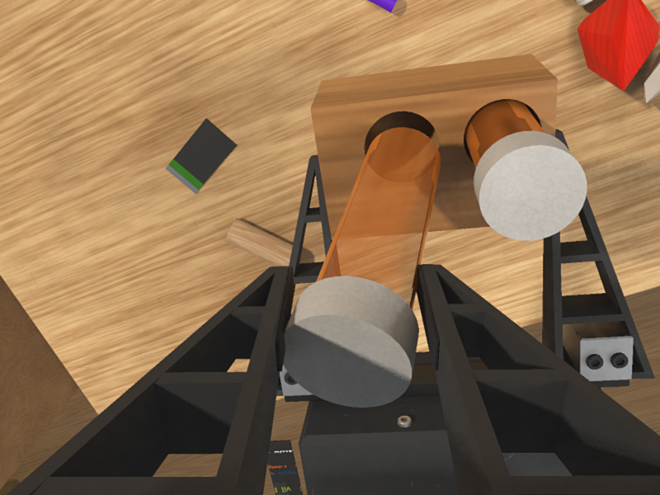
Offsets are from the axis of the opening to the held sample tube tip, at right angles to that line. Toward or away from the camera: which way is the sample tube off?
Toward the camera
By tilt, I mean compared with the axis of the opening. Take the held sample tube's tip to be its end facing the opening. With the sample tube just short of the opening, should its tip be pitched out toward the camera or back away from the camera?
Back away from the camera
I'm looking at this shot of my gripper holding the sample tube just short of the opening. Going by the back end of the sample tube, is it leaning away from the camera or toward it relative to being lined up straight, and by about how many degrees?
Away from the camera, 8°
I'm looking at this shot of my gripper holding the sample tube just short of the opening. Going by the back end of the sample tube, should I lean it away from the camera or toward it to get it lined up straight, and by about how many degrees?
Toward the camera, 8°
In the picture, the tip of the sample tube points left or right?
right
